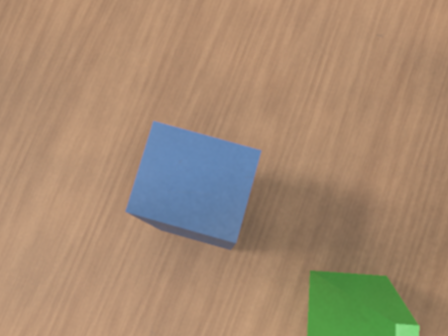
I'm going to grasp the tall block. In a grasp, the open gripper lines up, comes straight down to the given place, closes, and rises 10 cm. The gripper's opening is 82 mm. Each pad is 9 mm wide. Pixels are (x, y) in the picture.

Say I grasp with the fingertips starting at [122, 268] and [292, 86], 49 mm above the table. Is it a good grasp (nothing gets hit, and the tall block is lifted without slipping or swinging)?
Yes.
